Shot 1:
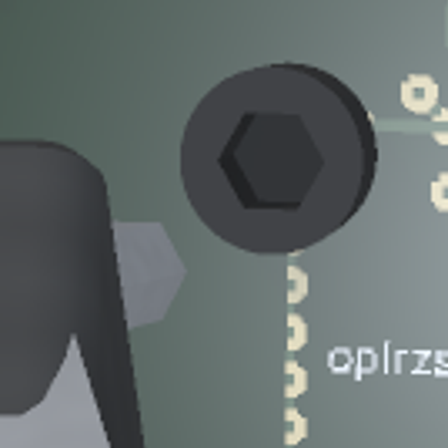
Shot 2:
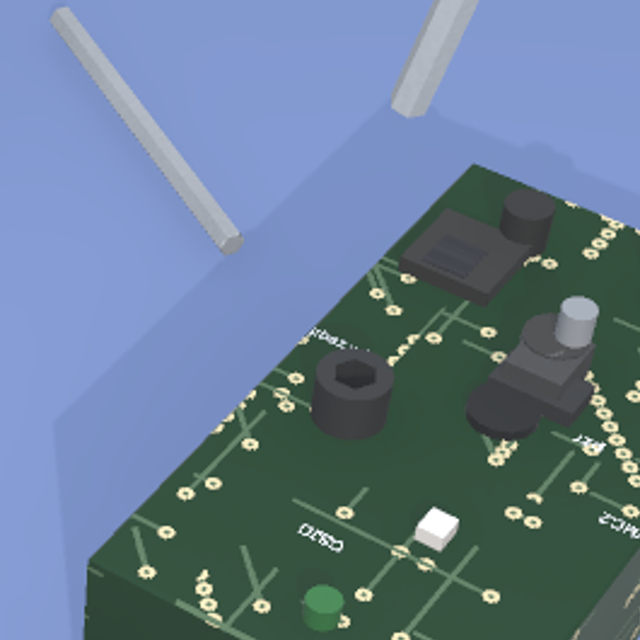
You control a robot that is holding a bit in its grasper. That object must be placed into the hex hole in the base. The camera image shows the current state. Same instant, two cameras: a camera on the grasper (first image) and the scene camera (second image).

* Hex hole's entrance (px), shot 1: (271, 161)
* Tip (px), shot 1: (138, 269)
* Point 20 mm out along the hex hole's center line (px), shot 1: (184, 198)
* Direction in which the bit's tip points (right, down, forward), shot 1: [0.33, -0.20, 0.92]
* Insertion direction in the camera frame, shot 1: [0.11, -0.21, 0.97]
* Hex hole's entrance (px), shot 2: (355, 374)
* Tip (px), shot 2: (406, 106)
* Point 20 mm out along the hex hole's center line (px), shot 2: (384, 202)
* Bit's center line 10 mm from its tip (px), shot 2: (449, 15)
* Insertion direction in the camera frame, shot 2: [0.02, 0.66, 0.75]
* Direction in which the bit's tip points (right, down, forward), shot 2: [-0.17, 0.54, 0.82]
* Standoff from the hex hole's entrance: 29 mm
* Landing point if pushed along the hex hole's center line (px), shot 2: (362, 364)
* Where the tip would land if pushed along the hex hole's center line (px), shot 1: (273, 201)
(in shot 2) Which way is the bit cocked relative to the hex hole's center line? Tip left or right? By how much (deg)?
Left, 12°
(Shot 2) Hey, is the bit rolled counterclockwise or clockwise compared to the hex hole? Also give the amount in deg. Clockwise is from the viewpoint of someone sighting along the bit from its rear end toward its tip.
Counterclockwise, 1°
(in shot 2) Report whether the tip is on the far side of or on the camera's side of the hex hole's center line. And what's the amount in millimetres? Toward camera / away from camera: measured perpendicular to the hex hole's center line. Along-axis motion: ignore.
Far side, 1 mm
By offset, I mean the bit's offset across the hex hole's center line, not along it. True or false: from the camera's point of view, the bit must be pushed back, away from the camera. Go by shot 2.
False
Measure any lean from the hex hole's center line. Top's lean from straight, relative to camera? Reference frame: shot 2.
5° toward the camera.
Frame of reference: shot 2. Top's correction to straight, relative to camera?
5° away from the camera.
